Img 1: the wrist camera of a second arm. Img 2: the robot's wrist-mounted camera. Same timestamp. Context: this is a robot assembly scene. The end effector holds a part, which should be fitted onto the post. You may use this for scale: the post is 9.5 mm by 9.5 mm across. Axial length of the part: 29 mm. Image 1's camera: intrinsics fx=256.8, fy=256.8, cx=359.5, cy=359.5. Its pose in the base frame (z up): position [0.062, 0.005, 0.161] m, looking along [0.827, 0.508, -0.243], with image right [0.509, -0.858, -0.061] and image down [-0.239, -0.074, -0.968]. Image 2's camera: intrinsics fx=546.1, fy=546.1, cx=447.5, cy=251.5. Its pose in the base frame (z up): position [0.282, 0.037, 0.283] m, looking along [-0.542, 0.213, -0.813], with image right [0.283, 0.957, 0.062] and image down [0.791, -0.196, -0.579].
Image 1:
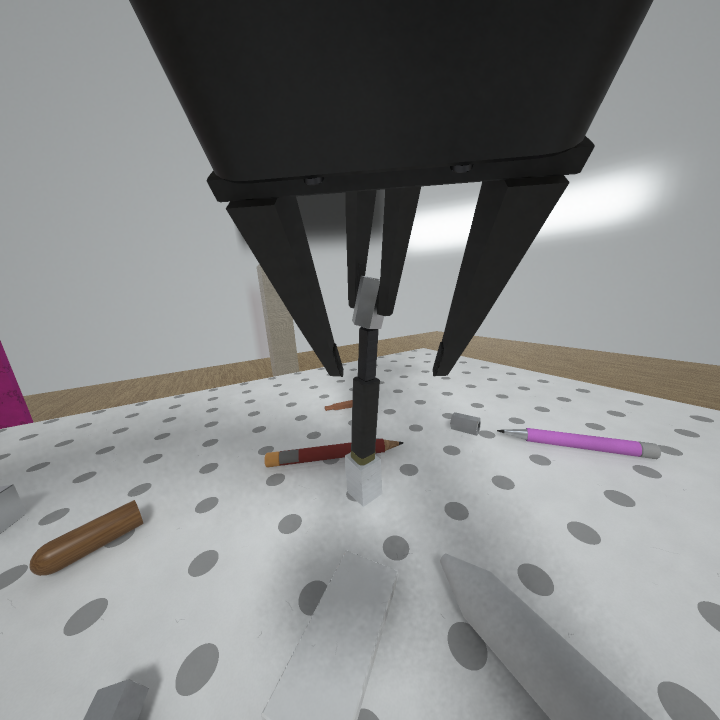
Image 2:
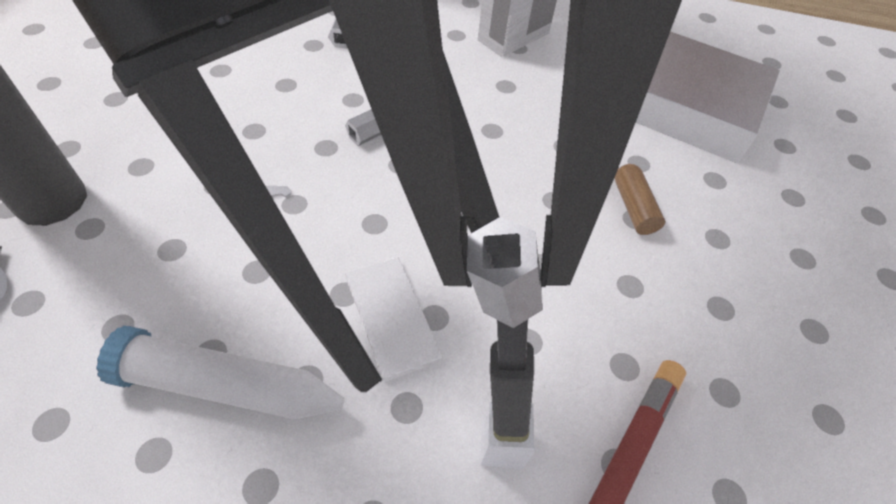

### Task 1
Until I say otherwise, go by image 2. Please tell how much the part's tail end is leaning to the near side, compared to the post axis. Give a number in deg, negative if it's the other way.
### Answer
8
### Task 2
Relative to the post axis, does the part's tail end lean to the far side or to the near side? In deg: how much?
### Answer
Near side, 8°
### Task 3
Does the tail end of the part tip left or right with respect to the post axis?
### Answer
Left
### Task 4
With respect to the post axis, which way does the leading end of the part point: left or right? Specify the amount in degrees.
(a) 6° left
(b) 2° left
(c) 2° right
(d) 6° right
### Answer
d
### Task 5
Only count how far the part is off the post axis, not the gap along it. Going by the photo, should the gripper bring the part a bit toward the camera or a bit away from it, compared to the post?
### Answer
A bit toward the camera, 2.5 mm.
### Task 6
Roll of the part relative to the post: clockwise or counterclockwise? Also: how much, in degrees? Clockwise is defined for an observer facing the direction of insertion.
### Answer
Counterclockwise, 1°
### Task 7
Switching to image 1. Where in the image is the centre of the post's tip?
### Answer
[369, 327]
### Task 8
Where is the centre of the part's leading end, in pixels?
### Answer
[366, 324]
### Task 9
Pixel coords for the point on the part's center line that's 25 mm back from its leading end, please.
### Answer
[374, 285]
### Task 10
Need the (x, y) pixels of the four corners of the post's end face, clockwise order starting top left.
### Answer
[360, 326], [369, 325], [377, 327], [368, 329]
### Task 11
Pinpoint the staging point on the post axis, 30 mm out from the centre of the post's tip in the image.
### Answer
[371, 279]
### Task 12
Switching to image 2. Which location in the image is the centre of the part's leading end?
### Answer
[512, 296]
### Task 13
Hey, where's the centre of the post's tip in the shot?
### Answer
[512, 306]
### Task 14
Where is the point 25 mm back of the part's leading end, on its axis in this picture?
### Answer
[503, 258]
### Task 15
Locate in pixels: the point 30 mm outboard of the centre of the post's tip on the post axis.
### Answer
[513, 247]
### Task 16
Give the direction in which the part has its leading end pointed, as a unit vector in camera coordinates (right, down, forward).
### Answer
[0.20, 0.47, 0.86]
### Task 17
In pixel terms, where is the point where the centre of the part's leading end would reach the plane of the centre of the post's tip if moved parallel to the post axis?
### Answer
[512, 299]
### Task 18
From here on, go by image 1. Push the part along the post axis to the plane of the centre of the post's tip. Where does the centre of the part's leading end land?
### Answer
[366, 327]
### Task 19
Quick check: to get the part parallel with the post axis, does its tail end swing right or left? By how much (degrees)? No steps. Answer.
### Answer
Left, 10°
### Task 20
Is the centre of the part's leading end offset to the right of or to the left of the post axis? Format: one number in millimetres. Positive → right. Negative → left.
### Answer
-1.9
